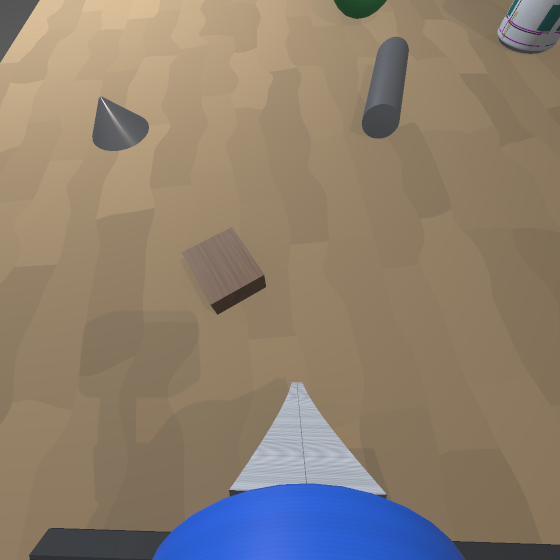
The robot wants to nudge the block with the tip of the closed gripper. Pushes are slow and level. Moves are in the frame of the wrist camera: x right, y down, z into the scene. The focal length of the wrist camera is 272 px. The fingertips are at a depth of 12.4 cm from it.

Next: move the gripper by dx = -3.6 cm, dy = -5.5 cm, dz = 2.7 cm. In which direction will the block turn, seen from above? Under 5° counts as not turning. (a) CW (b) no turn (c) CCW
b

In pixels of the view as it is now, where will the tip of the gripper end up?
(228, 276)

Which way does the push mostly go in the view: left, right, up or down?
up

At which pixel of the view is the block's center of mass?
(224, 270)
